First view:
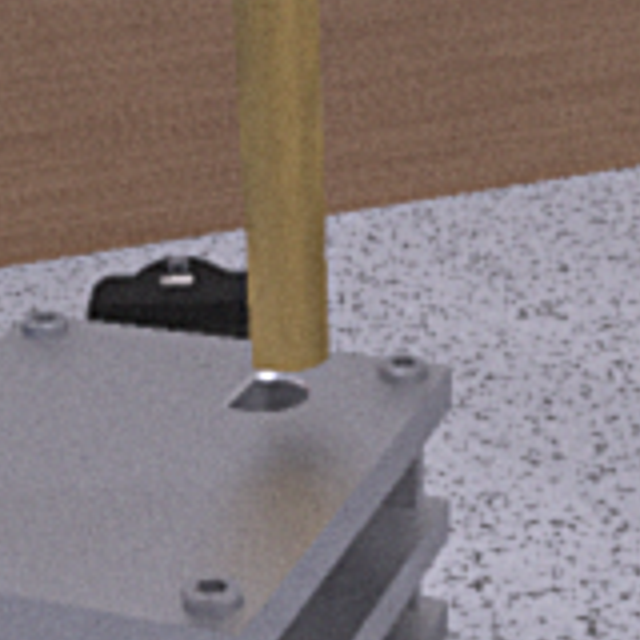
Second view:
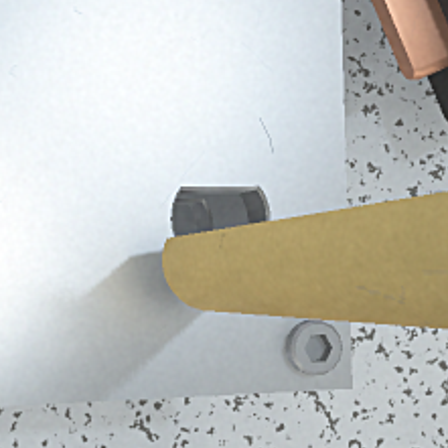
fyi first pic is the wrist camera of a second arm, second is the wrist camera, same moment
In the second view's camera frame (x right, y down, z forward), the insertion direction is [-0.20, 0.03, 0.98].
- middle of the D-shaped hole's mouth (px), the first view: (263, 392)
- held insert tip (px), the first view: (285, 355)
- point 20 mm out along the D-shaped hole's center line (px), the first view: (258, 254)
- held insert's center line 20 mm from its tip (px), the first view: (279, 209)
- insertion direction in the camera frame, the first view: [0.04, 0.87, 0.49]
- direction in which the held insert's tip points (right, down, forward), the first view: [0.05, 0.87, 0.49]
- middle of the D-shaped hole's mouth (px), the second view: (221, 218)
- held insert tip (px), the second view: (211, 260)
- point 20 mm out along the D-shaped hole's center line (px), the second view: (288, 207)
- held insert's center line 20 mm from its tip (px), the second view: (280, 254)
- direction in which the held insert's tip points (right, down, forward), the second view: [-0.19, 0.04, 0.98]
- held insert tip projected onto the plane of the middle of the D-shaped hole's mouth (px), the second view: (189, 261)
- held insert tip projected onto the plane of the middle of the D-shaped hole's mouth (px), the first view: (287, 410)
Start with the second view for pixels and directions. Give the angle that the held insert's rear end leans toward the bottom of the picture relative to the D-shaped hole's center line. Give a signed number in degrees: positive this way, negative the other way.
-1
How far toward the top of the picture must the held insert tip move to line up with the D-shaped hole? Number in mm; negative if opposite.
4.8
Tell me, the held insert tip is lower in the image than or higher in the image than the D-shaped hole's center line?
lower
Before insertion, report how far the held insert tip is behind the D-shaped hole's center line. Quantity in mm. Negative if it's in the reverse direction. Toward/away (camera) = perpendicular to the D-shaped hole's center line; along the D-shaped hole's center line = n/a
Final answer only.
-4.7
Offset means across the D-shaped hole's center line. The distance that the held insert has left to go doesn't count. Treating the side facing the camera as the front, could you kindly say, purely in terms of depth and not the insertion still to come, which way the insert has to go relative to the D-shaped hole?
Toward the back
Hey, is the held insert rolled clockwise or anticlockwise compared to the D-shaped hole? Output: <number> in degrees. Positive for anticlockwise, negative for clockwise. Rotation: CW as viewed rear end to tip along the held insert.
8
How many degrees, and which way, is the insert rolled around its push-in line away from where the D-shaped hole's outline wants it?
8° counterclockwise.
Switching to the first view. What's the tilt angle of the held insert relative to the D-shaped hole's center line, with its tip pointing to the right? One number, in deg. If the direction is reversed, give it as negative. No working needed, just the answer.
1
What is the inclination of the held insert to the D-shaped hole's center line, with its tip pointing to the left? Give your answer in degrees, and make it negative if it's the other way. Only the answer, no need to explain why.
-1
